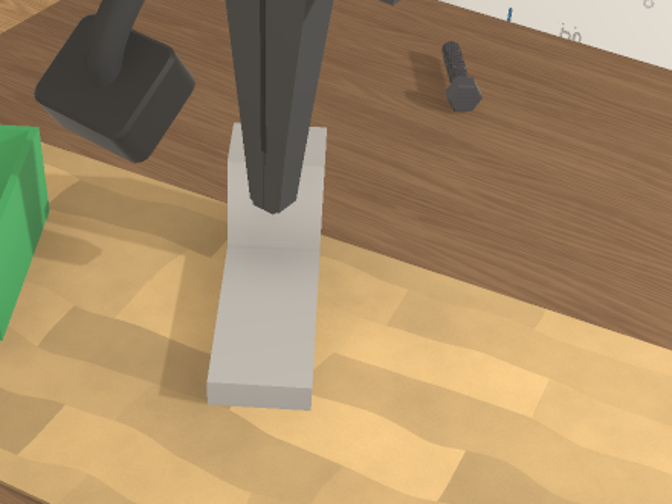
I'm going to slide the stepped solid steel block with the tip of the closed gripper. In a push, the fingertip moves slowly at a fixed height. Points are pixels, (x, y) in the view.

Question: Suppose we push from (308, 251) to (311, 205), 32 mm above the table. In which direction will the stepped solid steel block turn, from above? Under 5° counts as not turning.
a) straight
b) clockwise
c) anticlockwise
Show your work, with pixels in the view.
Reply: In the view, it goes mostly up.
The center of mass is at (273, 244). Projected to the push's height, it's at (273, 229).
The push's line passes right of the center of mass.
Pushing up, right of the center of mass, turns it counterclockwise.
Answer: c
